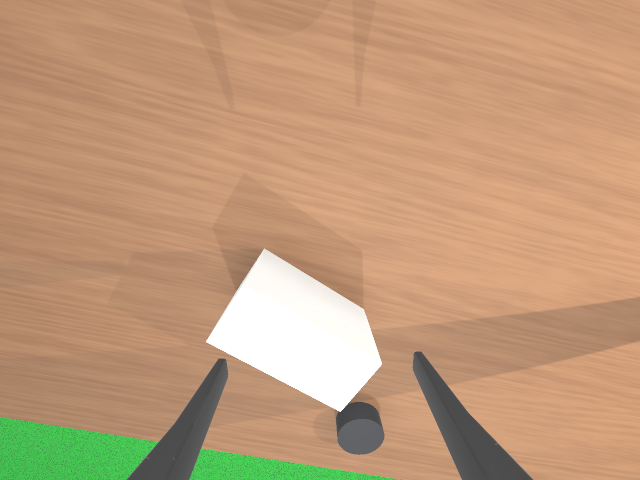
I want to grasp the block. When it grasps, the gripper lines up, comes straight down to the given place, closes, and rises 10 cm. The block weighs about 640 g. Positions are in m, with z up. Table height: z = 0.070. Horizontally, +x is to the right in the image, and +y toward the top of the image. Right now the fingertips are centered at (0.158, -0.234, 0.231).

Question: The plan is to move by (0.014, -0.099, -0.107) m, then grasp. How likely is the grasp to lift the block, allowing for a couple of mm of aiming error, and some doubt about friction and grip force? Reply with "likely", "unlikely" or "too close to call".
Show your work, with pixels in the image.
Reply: Open fingertips: (284, 371) and (380, 368)
Their height above the table: 0.054 m
Way in: clear.
The fingers overlap it by 0.034 m from their tips.
They meet a corner or a slope.
That's too steep for friction to hold.
Answer: unlikely

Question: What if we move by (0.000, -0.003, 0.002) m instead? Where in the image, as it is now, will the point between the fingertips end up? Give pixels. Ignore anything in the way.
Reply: (320, 372)

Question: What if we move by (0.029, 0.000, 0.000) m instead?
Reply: (376, 362)

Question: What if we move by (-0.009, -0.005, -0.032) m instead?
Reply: (304, 334)

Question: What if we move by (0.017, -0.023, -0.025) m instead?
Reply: (347, 365)

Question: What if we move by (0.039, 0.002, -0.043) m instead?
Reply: (377, 313)

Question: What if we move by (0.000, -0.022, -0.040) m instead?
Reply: (319, 348)

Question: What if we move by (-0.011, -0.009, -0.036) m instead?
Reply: (301, 336)
